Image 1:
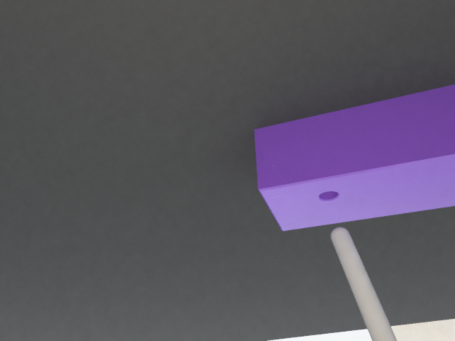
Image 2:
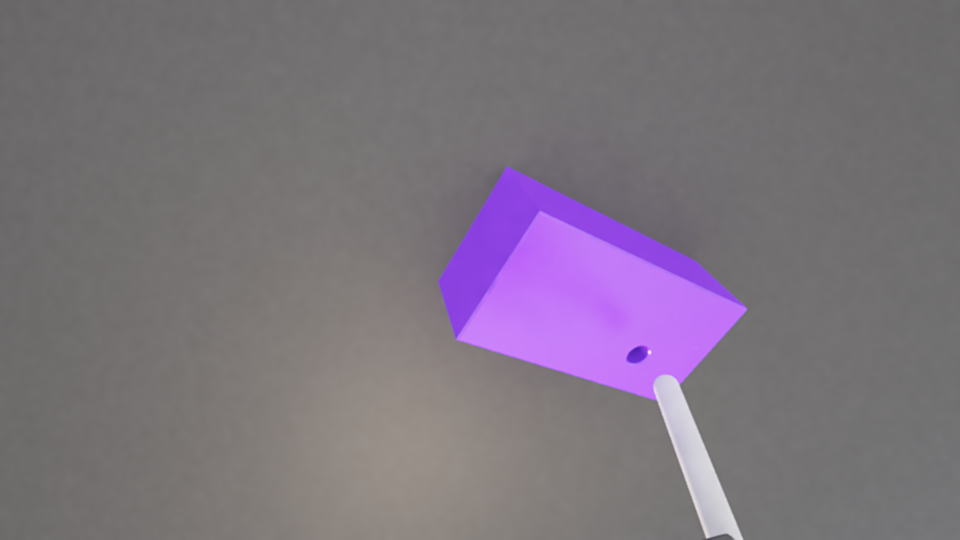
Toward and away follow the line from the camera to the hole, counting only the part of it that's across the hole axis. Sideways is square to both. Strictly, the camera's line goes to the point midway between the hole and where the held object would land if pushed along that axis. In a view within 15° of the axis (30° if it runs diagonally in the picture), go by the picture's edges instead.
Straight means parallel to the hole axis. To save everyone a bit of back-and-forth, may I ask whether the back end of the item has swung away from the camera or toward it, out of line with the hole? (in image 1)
Toward

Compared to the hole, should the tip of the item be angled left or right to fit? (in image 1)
Right.

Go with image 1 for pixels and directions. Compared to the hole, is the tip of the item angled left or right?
Left.

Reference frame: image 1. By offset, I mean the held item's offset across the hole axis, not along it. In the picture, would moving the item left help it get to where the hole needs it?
Yes

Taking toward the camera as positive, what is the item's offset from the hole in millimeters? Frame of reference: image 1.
-2.3 mm

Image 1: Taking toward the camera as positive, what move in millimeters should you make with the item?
2.3 mm
